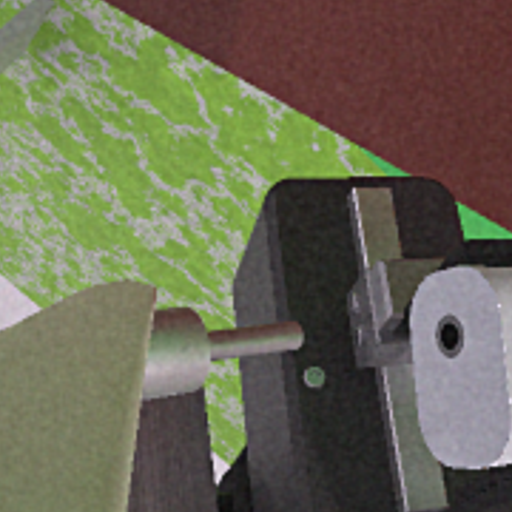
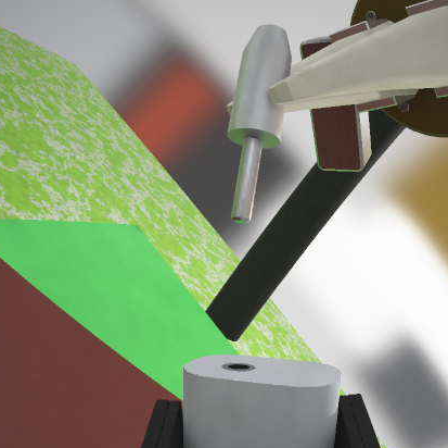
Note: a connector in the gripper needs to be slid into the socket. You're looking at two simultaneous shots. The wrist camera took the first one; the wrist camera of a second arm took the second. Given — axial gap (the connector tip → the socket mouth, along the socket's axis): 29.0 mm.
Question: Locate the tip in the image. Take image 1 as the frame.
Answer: (297, 334)
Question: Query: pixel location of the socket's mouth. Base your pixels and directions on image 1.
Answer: (449, 336)
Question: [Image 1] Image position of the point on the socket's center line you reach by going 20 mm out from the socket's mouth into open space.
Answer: (348, 340)
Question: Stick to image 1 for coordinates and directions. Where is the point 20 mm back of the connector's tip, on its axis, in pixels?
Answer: (173, 350)
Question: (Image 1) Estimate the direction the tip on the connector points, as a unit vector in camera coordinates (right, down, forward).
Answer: [0.74, 0.00, 0.67]
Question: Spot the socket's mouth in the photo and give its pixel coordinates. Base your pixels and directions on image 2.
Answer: (238, 367)
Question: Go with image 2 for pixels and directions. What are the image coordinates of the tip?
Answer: (240, 221)
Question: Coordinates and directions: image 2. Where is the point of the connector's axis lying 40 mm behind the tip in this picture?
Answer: (267, 52)
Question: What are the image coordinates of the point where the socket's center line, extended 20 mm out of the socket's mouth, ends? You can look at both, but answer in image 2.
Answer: (242, 267)
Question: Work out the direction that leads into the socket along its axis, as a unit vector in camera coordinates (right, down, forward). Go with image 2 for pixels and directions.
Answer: [-0.04, 0.99, 0.13]
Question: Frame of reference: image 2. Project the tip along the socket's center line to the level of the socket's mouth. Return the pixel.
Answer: (234, 366)
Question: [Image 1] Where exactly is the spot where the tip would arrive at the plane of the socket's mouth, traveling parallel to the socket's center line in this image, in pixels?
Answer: (451, 329)
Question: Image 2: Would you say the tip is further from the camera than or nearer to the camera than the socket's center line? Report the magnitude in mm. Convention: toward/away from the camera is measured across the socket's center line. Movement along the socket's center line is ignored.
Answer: further, 0.8 mm
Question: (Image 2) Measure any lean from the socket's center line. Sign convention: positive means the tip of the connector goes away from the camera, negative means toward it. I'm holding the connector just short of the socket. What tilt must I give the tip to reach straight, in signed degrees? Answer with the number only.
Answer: 4
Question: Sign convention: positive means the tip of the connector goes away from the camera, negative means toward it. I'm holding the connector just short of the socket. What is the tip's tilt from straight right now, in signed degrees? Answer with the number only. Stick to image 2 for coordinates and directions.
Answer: -4
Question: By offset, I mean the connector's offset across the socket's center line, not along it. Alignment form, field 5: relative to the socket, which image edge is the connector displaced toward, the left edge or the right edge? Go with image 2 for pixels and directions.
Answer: Left edge
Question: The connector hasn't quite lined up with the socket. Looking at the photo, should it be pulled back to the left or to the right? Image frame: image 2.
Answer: It should be pulled back to the right.
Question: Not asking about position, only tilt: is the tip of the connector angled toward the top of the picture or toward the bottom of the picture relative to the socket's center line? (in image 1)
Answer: up
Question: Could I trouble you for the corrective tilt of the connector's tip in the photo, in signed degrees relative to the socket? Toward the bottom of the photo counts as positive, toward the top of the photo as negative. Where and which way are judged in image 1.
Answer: +4°
